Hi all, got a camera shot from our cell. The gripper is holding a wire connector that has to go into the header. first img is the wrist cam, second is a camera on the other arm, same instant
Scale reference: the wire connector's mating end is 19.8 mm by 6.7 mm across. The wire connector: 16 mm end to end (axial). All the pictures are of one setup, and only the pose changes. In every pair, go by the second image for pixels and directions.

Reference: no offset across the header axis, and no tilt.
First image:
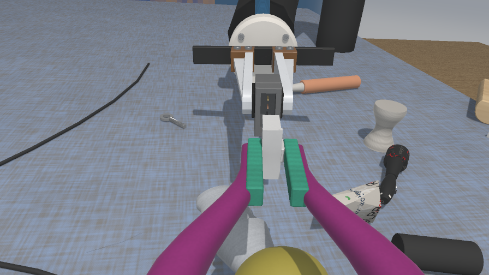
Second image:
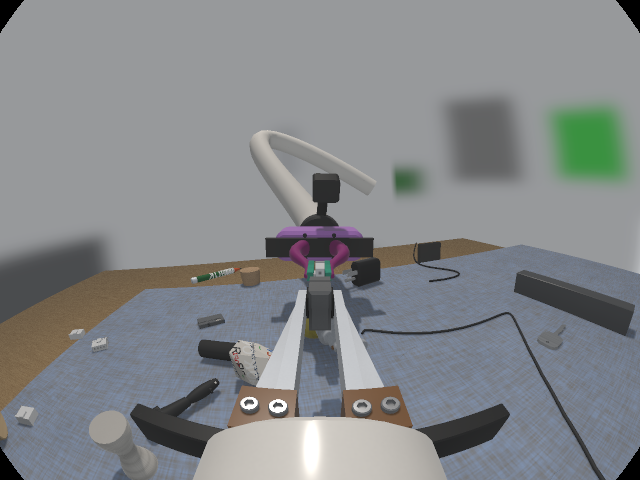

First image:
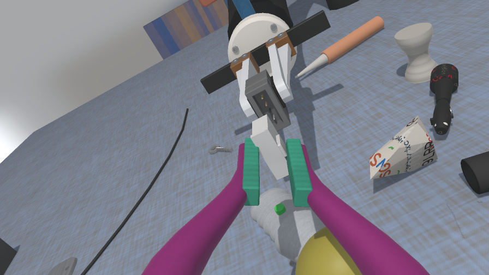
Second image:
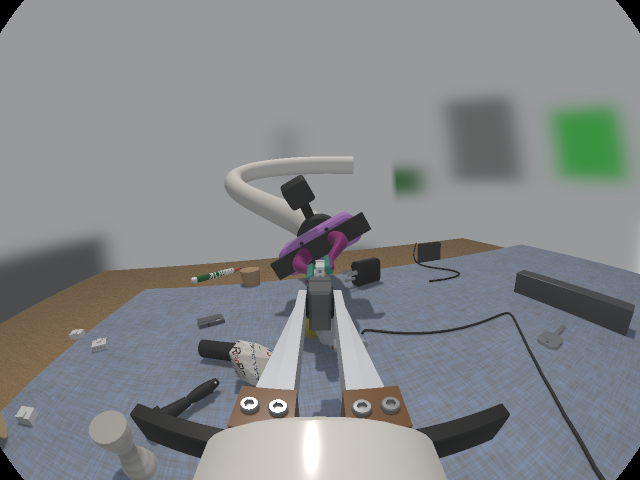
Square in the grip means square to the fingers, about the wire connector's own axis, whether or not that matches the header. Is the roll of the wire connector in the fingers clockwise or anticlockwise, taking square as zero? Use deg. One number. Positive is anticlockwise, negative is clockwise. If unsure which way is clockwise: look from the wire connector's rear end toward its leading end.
30
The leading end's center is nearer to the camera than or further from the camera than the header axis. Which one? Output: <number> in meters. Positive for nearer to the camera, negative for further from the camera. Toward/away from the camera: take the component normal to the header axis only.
0.000
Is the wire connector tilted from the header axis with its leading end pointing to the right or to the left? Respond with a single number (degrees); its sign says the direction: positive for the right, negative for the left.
0
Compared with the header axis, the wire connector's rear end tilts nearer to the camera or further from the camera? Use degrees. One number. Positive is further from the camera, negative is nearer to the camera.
0
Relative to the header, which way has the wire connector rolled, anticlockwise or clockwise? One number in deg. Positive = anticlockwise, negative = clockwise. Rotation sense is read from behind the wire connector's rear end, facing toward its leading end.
0
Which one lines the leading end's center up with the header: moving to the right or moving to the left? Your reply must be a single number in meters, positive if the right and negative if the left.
0.000
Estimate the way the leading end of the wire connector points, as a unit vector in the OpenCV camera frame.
[0.00, 0.20, -0.98]

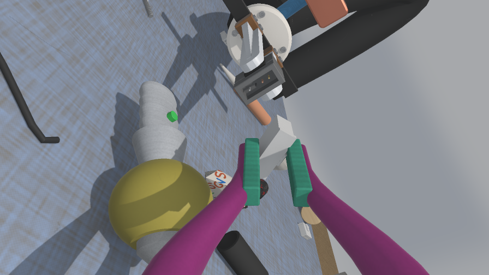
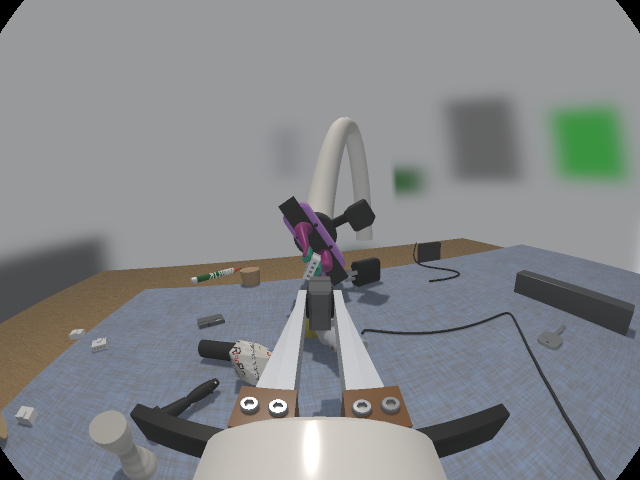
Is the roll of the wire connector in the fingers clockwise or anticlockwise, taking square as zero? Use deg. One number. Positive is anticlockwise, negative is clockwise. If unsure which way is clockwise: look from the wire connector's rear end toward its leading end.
-30
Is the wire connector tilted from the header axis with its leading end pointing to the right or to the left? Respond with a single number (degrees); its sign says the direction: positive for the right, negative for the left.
0
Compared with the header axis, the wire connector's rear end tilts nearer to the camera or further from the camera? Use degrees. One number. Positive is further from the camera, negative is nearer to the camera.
0
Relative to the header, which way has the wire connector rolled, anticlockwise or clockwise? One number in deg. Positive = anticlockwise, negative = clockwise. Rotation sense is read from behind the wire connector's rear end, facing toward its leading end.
26
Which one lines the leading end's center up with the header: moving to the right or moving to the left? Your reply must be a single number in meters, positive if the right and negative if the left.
0.007
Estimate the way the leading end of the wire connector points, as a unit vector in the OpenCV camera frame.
[0.00, 0.20, -0.98]

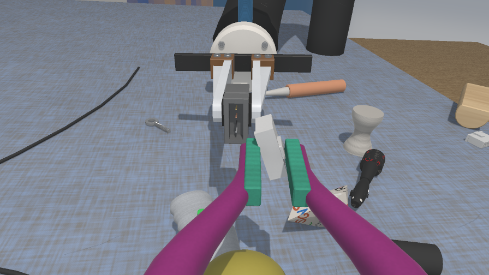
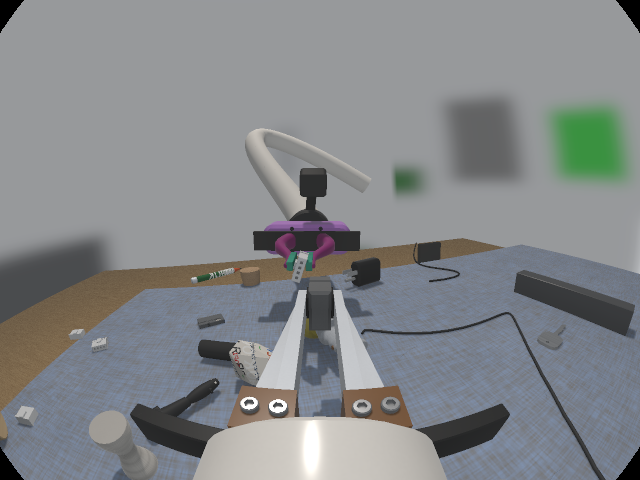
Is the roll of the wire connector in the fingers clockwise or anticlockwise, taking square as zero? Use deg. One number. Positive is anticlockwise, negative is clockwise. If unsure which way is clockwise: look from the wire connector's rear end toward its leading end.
18
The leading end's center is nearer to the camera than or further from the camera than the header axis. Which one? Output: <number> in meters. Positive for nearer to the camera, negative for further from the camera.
0.005
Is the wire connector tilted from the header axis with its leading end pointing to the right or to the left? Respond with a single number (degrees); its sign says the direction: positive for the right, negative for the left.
0
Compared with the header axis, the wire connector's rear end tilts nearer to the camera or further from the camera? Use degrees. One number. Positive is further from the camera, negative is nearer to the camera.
0
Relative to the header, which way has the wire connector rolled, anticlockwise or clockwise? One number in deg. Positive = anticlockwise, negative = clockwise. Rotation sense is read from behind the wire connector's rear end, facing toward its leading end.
18
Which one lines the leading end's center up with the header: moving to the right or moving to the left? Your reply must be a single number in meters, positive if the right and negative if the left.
0.016
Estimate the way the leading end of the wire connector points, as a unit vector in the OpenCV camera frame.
[0.00, 0.20, -0.98]

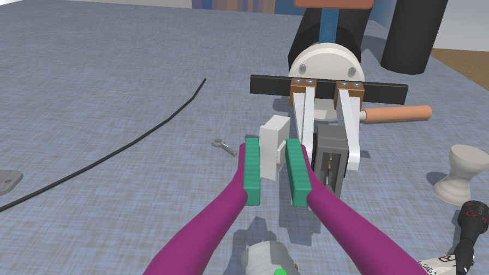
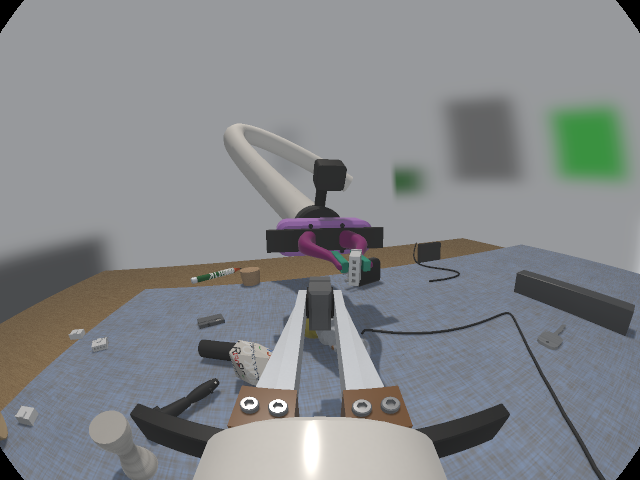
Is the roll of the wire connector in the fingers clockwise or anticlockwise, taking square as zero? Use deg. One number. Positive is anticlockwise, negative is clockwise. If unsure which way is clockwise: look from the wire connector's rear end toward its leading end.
0
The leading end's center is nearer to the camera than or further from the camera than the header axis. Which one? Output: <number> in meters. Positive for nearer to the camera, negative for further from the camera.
0.011
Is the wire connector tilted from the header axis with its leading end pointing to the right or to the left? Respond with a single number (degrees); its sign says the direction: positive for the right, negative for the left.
-13
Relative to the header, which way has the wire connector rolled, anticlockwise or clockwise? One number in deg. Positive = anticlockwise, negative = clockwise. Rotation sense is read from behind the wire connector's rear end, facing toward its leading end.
0
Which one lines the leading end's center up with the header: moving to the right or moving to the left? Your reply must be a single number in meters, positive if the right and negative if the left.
-0.024
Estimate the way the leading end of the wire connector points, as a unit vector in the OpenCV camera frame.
[-0.23, 0.21, -0.95]
